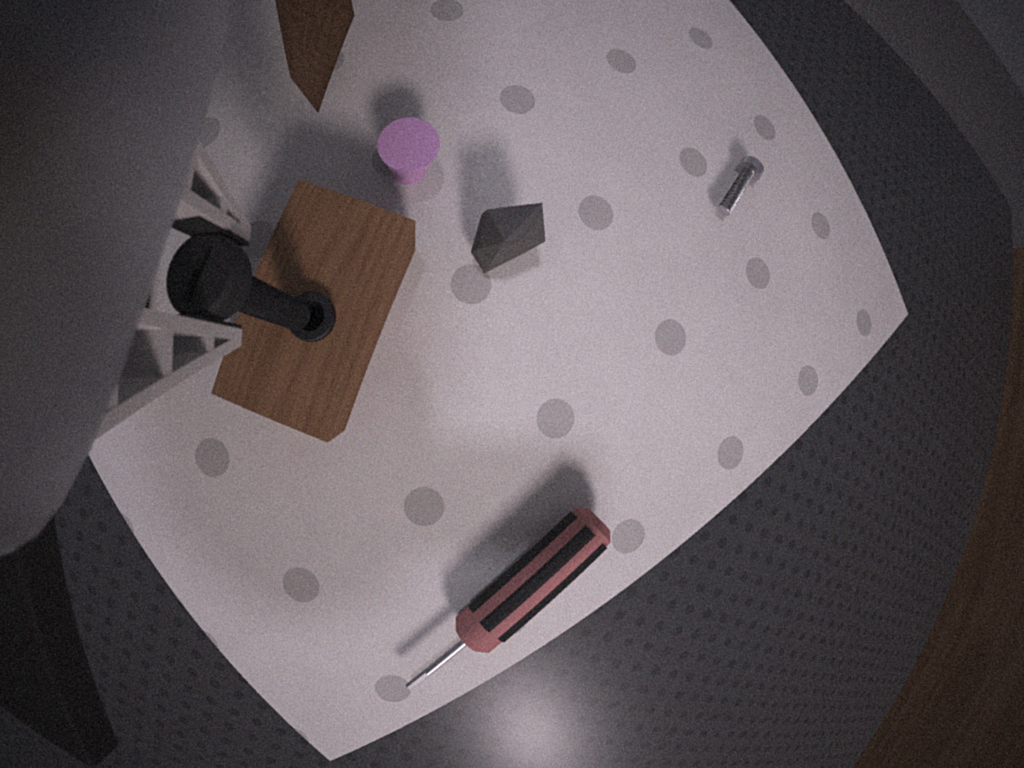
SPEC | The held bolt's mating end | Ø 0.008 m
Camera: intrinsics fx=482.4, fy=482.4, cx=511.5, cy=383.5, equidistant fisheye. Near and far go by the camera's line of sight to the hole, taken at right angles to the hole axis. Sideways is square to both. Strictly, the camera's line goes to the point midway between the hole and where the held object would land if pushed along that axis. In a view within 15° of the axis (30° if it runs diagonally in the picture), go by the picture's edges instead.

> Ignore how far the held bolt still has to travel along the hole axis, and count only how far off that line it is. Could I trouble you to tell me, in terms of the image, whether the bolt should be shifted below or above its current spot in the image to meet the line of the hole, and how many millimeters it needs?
Above, 2 mm

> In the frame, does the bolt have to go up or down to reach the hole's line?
It has to go up in the frame.

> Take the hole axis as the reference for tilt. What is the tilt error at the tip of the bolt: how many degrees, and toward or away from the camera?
7° toward the camera

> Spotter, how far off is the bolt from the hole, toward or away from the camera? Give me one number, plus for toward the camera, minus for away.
-2 mm

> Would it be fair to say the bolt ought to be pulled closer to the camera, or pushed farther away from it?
pulled

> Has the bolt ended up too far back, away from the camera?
Yes
